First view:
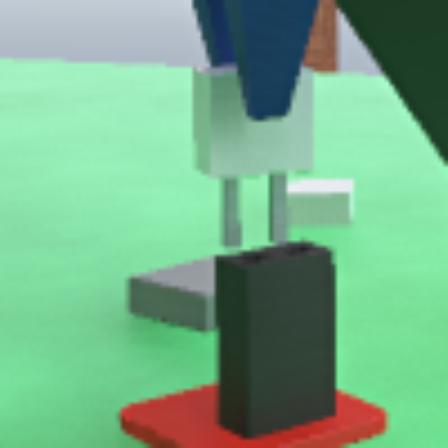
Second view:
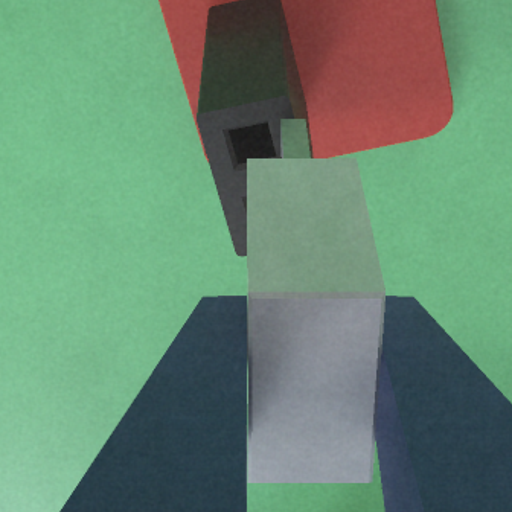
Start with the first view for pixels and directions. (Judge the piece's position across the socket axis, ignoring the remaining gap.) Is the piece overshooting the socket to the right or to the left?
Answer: left

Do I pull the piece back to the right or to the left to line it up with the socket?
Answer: right

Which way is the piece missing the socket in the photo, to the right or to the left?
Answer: It's missing it to the left.

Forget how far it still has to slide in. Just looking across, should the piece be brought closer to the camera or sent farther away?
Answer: closer
